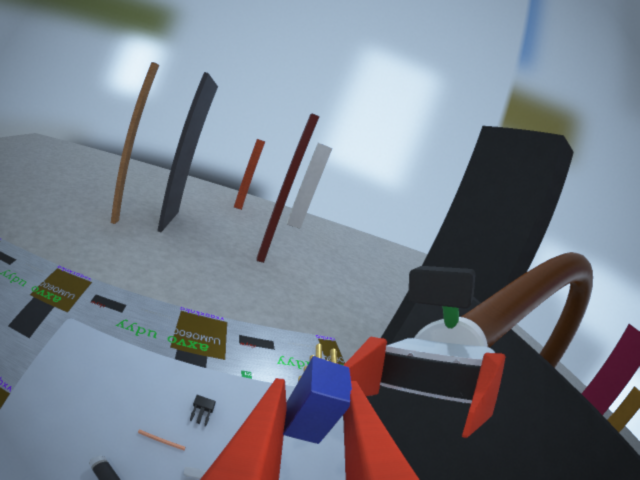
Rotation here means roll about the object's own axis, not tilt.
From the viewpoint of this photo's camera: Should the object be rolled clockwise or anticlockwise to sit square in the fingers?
Anticlockwise
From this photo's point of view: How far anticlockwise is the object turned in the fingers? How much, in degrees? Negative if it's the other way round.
-22
